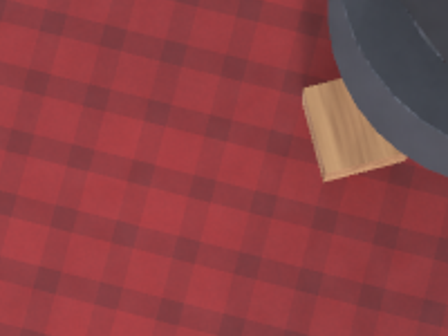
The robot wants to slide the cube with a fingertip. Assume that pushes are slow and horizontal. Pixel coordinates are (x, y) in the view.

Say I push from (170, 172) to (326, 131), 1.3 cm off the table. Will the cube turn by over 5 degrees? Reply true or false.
false
